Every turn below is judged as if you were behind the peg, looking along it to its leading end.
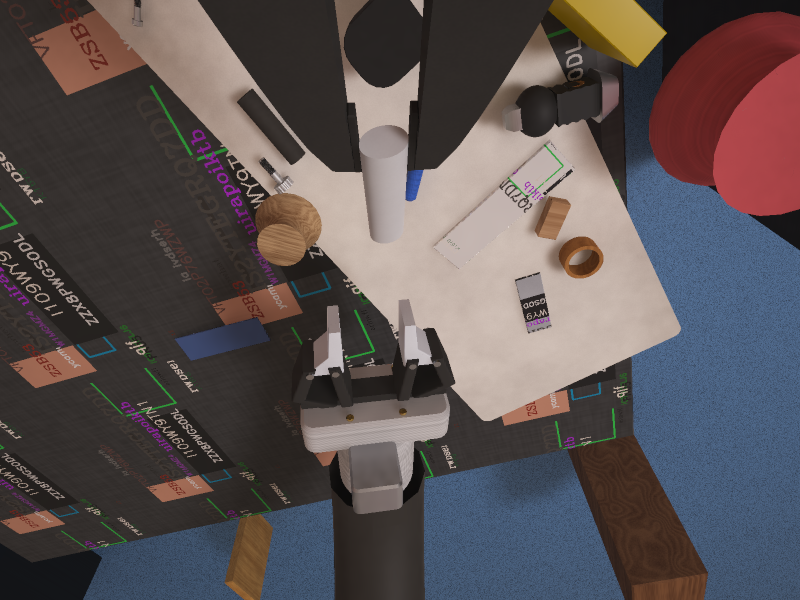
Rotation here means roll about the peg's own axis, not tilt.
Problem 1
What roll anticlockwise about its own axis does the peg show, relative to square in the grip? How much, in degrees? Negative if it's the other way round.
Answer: +14
